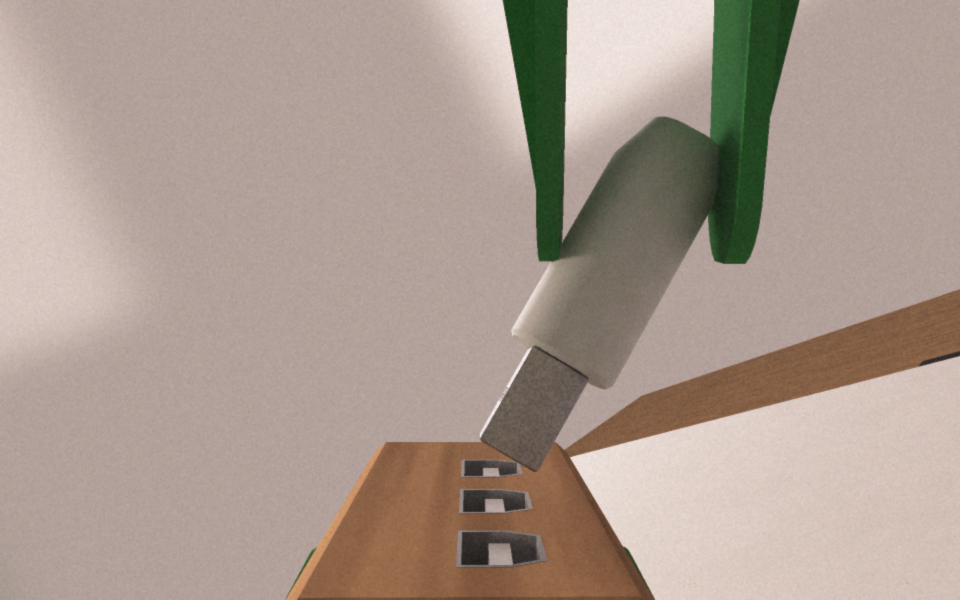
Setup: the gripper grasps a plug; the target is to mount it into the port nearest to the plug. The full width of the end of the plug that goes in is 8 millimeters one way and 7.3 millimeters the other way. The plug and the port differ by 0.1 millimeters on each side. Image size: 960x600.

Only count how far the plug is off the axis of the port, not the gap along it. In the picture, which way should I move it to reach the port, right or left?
left
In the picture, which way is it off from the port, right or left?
right
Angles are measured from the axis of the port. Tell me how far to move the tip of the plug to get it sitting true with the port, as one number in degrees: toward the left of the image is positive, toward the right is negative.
-30°
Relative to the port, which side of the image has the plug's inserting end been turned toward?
Left
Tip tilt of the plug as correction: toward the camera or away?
As correction, the tip should be tilted 9° away from the camera.
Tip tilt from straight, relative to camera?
9° toward the camera.
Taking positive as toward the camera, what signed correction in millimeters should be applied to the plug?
-3.1 mm
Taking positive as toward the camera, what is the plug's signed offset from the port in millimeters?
+3.1 mm
